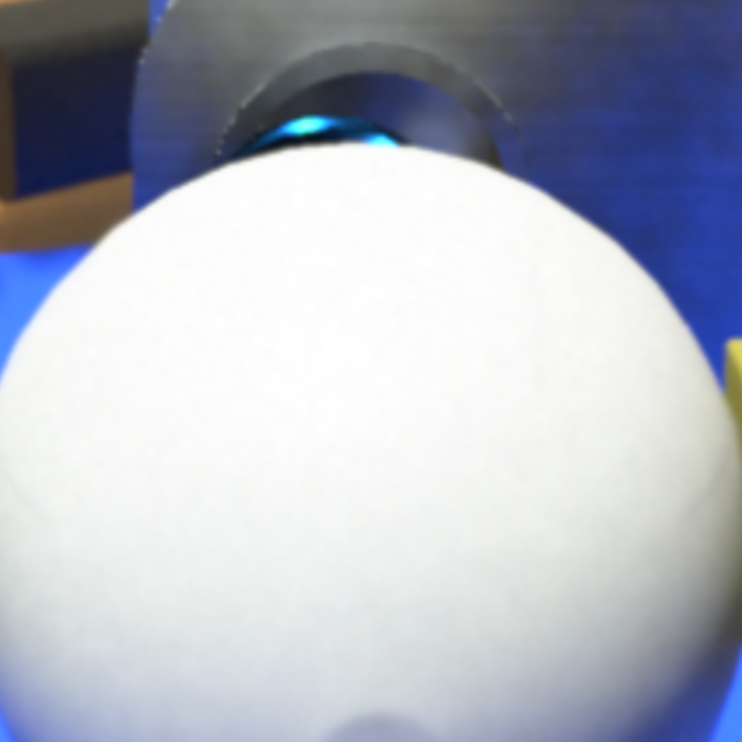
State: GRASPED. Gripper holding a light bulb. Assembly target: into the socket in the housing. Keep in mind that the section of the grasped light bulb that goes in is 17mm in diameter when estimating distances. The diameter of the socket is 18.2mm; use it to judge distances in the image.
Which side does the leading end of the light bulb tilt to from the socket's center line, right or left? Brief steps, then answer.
Leading end at [329, 237]
50 mm back along its center line: [373, 700]
If it were straight, that would be at [307, 682]
The difference has a component of 65.8 px right
At about 26.79 px/mm, that's 65.8 / 26.79 = 2.5 mm
Its back end leans asin(2.5 / 50) = 3° that way, so its leading end points left
=> Left

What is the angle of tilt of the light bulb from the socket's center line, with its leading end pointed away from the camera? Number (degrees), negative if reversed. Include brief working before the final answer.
Leading end at [329, 237]
50 mm back along its center line: [373, 700]
If it were straight, that would be at [307, 682]
The difference has a component of 17.4 px away from the camera
At about 23.67 px/mm, that's 17.4 / 23.67 = 0.7 mm
Its back end leans asin(0.7 / 50) = 1° that way, so its leading end points towards the camera
=> -1

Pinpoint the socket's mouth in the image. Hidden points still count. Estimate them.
[371, 205]

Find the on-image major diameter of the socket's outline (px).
276

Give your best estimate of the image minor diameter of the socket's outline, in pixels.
261

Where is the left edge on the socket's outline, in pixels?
[233, 203]

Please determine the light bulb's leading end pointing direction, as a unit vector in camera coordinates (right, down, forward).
[-0.02, -0.27, 0.96]

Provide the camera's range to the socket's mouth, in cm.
12.3 cm

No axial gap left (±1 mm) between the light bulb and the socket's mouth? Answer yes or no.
No

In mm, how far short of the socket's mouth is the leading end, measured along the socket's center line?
5.1 mm

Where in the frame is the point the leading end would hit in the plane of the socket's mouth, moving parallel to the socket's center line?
[330, 211]

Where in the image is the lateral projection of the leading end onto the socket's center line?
[371, 231]
